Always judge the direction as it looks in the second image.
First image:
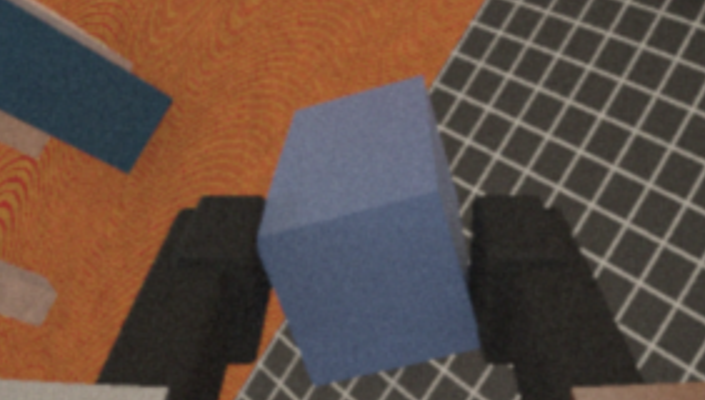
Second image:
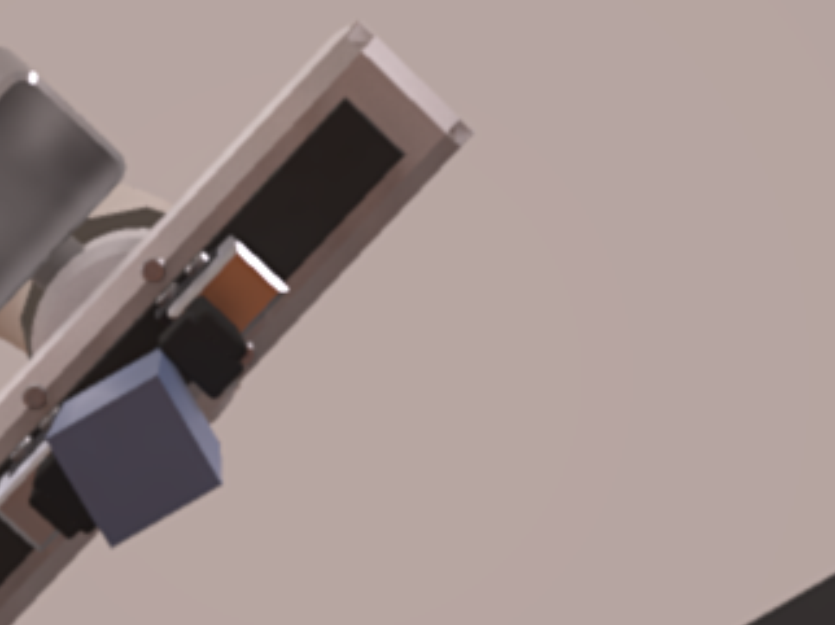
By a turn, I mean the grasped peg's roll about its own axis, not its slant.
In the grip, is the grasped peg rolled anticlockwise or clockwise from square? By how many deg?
Clockwise, 17°
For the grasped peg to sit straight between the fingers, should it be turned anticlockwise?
Yes
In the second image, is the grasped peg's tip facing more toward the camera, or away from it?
Toward
